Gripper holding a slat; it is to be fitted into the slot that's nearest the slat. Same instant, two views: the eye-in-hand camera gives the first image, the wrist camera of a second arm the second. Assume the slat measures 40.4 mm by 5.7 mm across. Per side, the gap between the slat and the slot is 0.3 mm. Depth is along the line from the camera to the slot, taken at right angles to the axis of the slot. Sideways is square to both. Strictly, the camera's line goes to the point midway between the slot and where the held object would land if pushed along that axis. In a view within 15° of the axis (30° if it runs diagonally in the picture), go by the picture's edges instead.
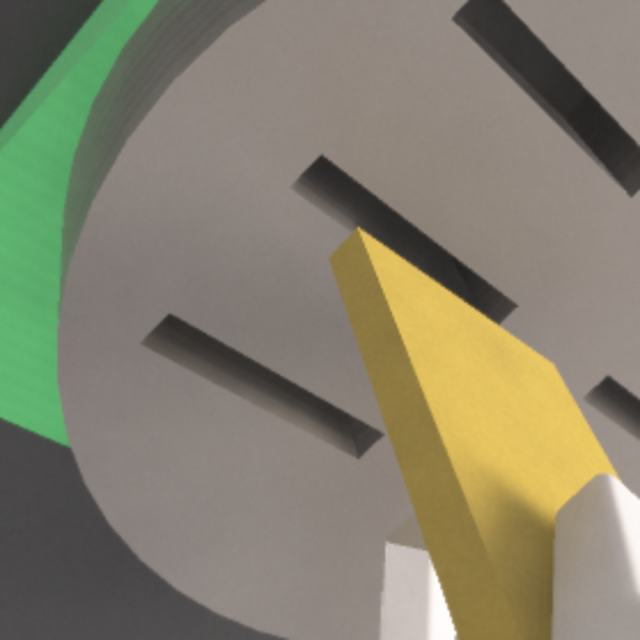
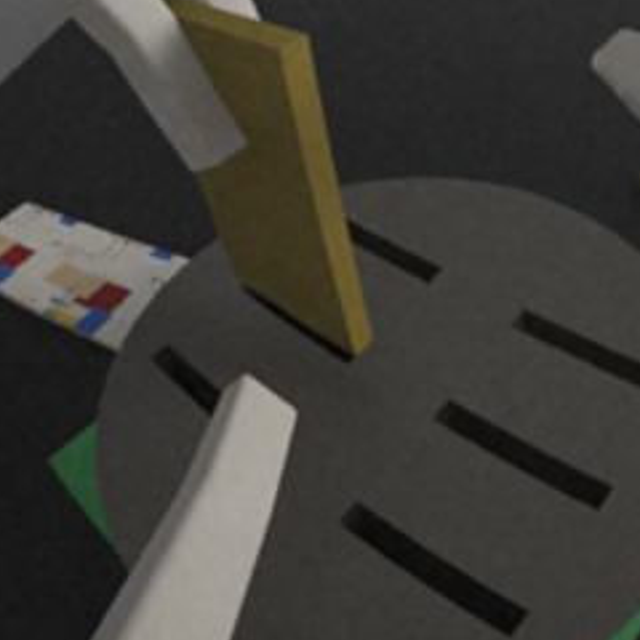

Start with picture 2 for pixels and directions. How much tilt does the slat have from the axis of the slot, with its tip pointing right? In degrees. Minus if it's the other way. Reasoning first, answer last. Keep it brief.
Tip at [299, 307]
50 mm back along its center line: [246, 138]
If it were straight, that would be at [246, 138]
The difference has a component of 0.0 px right
At about 5.28 px/mm, that's 0.0 / 5.28 = 0.0 mm
Its rear end leans asin(0.0 / 50) = 0° that way
Final answer: 0

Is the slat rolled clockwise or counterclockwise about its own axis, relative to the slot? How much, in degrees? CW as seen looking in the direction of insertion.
Counterclockwise, 1°

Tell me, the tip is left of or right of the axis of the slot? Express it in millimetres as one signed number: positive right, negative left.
1.5

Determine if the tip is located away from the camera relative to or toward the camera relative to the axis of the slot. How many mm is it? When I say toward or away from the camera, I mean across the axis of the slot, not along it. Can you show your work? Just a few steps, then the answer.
Picture 2: tip at [299, 307], slot at [296, 316]
Picture 1: tip at [450, 314], slot at [413, 251]
Let g be the gap along the axis, d the offset away from picture 2's camera, and s the offset to the right in picture 2
s ≈ 1.5 mm
In picture 2 it looks 1.7 mm out along the axis: 0.65 g + 0.76 d - 0.01 s = 1.7
In picture 1 it looks 10.2 mm out along the axis: 0.56 g - 0.83 d + 0.08 s = 10.2
Solving: g = 9.4 mm, d = -5.8 mm
Final answer: Toward, 5.8 mm
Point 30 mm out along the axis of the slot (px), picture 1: [471, 375]
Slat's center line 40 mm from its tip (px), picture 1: [543, 510]
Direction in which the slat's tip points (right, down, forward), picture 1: [-0.36, -0.57, 0.74]
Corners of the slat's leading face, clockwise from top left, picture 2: [236, 278], [252, 264], [372, 339], [356, 356]
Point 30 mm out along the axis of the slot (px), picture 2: [267, 232]
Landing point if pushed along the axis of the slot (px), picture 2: [308, 331]
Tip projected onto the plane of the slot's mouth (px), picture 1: [433, 279]
